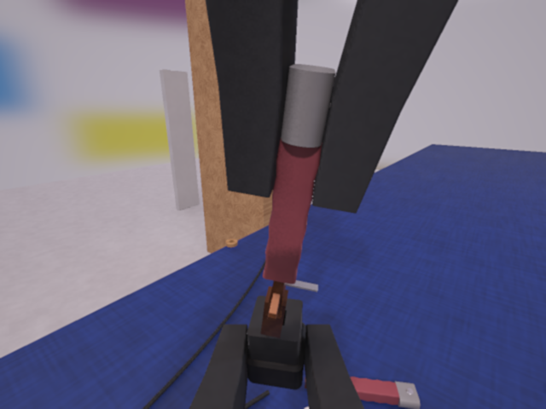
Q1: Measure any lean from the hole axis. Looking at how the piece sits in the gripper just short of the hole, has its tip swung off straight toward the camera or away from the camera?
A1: Its tip has swung 2° away from the camera.
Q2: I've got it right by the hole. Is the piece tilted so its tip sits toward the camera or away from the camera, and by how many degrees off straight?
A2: Tip away from the camera, 2°
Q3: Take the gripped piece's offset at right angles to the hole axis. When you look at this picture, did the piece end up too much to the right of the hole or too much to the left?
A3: left
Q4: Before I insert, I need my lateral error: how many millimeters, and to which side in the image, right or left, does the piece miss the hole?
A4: 1.6 mm, left
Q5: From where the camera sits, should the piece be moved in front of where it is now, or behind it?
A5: behind
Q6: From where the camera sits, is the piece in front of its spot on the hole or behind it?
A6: in front
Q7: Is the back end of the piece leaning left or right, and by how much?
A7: Right, 8°
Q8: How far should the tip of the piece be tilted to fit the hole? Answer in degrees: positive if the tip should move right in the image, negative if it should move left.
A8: +8°
